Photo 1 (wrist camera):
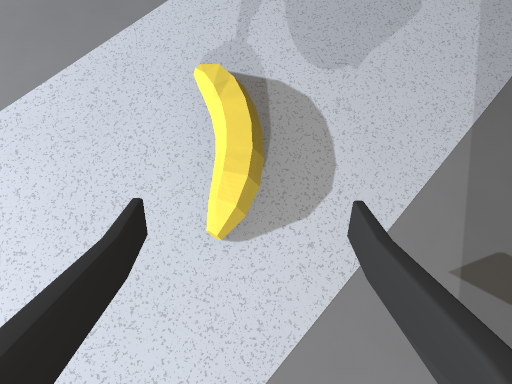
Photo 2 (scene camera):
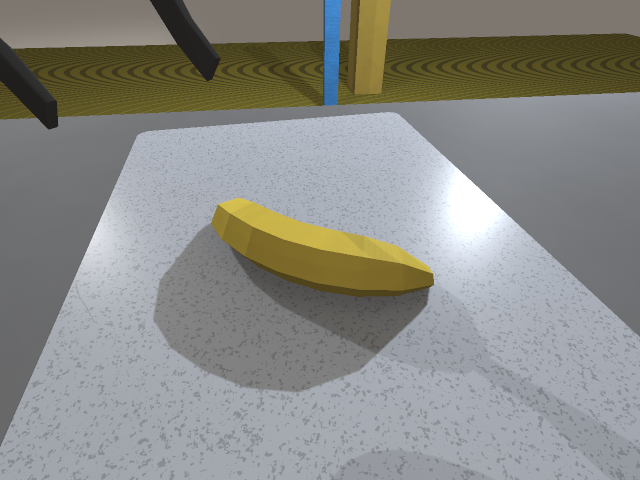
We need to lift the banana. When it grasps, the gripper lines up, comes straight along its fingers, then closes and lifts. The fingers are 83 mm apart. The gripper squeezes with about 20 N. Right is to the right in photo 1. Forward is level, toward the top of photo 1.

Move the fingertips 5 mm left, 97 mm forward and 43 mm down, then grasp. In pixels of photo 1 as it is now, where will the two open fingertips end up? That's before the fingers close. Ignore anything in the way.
[175, 91] and [307, 94]

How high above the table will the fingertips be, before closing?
40 mm

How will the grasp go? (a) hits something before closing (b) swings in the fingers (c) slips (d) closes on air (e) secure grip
d

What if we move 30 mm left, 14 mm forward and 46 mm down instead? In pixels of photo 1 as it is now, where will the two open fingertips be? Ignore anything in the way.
[115, 219] and [268, 221]
